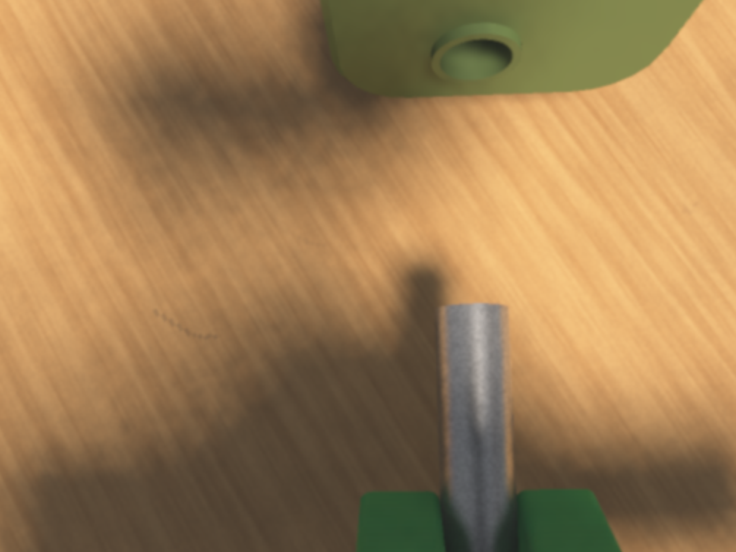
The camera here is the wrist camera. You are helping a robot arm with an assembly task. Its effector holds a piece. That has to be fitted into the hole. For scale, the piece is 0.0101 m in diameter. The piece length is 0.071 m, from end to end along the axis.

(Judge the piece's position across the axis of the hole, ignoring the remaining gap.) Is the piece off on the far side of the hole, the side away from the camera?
No
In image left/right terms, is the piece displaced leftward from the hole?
Yes
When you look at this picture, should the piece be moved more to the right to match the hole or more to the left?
right
